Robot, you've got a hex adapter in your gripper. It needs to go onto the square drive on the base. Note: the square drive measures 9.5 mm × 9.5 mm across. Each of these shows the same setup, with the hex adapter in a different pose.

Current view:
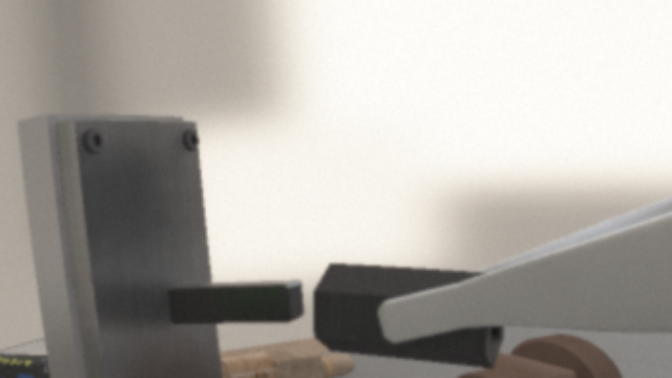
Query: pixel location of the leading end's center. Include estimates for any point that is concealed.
(329, 307)
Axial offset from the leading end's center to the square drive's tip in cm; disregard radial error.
0.84 cm

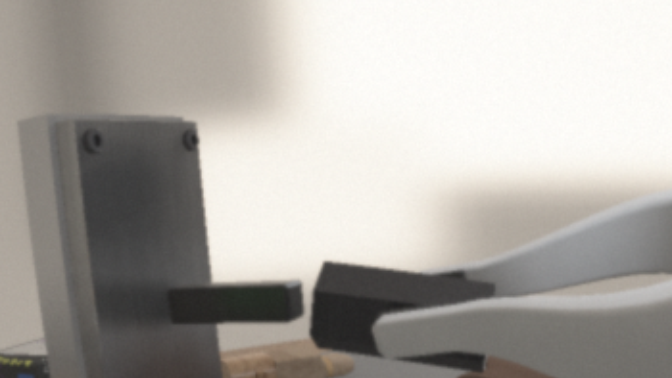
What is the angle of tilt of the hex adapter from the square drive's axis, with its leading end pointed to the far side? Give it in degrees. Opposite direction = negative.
-12
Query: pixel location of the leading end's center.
(319, 304)
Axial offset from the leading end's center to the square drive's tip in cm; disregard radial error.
0.66 cm

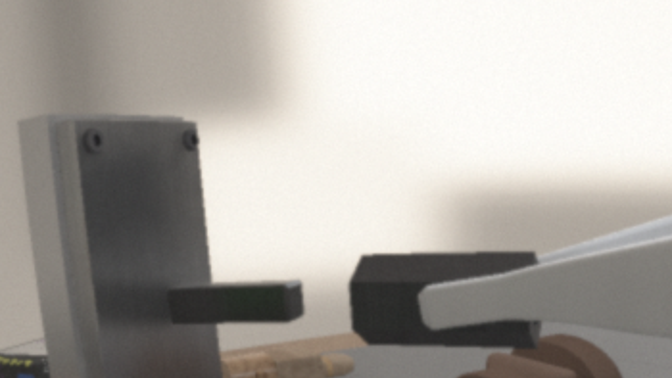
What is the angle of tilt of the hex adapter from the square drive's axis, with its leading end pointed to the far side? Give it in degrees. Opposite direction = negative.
0
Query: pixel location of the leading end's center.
(364, 300)
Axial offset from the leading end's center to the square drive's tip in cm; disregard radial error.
1.74 cm

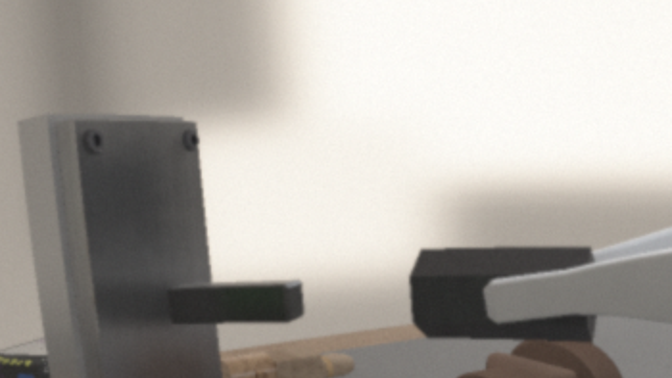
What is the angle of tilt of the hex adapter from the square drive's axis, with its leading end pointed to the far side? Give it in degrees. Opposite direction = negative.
+2
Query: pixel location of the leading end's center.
(423, 293)
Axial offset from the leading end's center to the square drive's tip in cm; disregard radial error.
2.92 cm

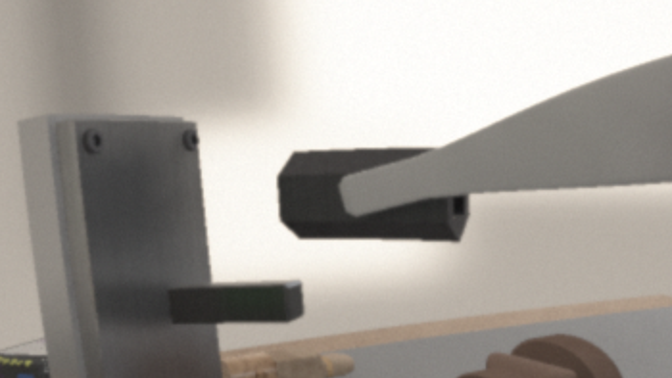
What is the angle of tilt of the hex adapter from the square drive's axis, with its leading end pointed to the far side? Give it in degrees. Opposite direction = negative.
+1
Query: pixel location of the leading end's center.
(295, 195)
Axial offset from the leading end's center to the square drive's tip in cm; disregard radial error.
0.06 cm

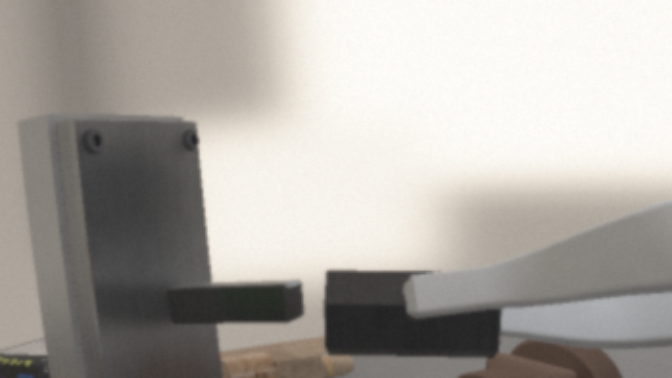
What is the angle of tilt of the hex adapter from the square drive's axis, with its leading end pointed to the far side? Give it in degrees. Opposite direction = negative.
-19
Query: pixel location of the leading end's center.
(326, 313)
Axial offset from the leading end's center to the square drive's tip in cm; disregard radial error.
0.76 cm
